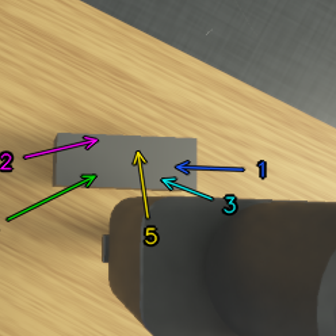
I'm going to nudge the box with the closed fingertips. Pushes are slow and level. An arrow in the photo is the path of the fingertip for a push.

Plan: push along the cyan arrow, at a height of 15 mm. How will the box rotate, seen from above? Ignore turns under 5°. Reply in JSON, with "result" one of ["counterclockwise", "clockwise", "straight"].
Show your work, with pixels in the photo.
The push goes from (211, 199) to (163, 180).
In the photo, it goes mostly left.
The center of mass is at (120, 163).
The push's line passes through the center of mass.
Pushing left, through the center of mass, slides it with almost no turn.
Answer: {"result": "straight"}
